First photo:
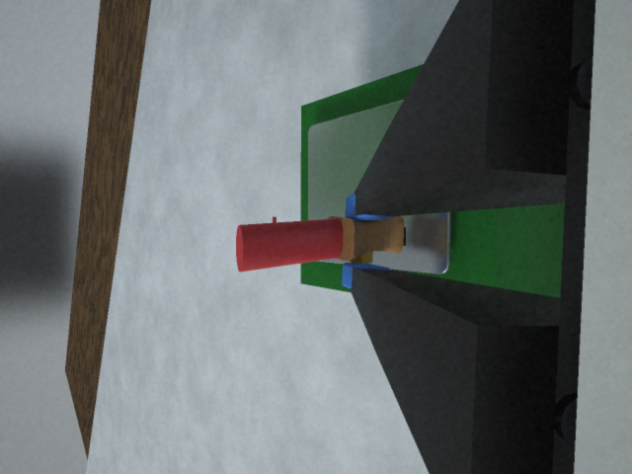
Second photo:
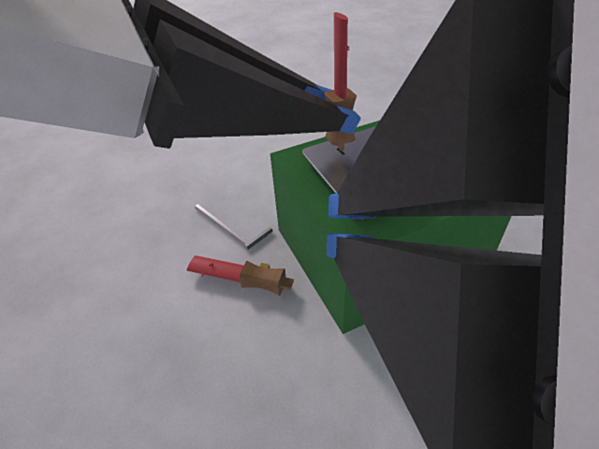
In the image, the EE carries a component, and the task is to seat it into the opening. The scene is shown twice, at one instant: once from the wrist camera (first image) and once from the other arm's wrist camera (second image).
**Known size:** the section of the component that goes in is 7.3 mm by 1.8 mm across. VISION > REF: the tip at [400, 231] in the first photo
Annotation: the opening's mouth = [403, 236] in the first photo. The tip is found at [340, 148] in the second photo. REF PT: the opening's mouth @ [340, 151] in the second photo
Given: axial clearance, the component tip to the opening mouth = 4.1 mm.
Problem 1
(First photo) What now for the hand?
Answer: Tilt the component's back end 3° up in the image, pivoting on its tip. Twist it 5° counterclockwise, as seen from its back end. Move the component 1.9 mm down in the image and 1.5 mm away from the camera. Then guide it straight in.

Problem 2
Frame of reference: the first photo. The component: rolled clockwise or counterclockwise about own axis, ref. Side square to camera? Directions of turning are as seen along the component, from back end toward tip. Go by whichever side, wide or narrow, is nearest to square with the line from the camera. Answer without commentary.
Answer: Clockwise

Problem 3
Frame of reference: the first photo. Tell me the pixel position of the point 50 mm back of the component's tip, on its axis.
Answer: [300, 242]

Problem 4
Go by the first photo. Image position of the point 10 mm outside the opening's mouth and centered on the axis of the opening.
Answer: [387, 236]

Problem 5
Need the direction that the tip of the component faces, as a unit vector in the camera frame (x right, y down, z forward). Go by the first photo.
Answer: [0.77, -0.08, 0.63]

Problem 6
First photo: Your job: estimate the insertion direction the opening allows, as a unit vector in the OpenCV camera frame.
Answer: [0.77, -0.02, 0.64]

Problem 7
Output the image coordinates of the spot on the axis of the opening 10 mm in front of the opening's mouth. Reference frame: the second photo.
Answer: [341, 137]

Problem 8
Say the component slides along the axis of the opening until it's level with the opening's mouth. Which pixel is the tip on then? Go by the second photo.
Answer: [340, 153]

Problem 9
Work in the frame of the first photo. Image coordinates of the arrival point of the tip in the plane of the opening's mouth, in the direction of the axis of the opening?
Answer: [406, 231]

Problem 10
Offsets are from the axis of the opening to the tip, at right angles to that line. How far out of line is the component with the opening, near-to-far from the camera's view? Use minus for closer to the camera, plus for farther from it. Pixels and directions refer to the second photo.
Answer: -2.4 mm

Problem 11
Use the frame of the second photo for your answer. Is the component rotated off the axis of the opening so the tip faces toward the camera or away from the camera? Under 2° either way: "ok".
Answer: Toward
